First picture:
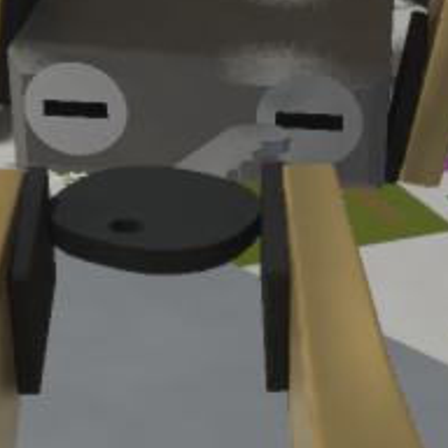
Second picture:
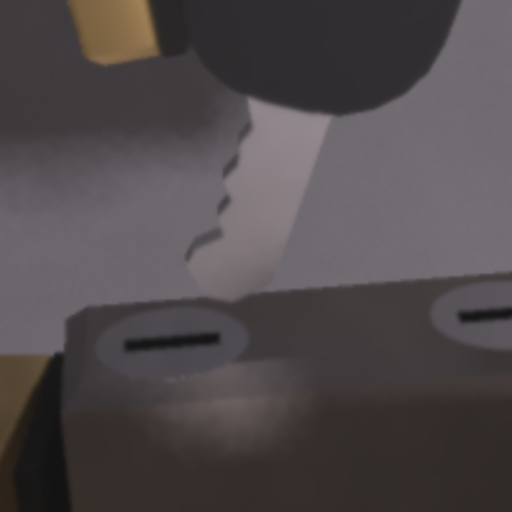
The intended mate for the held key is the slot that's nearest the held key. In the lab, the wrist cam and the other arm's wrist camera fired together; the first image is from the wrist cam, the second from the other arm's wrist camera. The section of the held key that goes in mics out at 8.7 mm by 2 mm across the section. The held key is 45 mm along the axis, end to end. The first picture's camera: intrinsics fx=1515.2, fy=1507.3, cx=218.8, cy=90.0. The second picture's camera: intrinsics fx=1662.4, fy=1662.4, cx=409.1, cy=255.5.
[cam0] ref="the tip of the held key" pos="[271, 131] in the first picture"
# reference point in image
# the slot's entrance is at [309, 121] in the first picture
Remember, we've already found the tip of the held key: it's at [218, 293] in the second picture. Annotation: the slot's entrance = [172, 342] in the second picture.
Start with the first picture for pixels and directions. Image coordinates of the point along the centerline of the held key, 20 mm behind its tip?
[206, 179]

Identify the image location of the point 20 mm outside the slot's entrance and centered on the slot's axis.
[297, 194]

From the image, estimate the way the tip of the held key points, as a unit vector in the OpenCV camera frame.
[0.43, -0.27, 0.86]

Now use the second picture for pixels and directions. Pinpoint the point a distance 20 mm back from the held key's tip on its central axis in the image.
[278, 114]

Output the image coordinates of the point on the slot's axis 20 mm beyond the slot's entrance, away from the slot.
[156, 150]

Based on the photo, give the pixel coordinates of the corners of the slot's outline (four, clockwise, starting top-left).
[124, 340], [219, 332], [220, 344], [124, 352]

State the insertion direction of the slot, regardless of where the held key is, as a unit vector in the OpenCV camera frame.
[0.01, 0.90, 0.43]

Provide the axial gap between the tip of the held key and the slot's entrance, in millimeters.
5.4

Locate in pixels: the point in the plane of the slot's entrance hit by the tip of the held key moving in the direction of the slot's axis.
[221, 342]

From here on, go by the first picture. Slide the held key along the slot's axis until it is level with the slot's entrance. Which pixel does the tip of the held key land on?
[275, 113]

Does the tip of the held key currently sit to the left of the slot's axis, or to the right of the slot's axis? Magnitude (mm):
4.8 mm left

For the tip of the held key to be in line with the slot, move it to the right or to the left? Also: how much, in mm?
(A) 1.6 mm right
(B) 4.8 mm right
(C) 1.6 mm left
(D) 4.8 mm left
B

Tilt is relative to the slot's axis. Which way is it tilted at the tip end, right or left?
right

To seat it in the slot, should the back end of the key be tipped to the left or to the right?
right

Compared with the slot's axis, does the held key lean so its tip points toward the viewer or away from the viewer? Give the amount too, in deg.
6° away

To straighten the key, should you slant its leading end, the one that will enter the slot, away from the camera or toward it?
toward

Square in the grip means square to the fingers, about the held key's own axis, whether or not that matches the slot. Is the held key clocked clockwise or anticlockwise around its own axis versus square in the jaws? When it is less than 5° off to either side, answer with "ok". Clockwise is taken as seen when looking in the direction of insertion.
ok
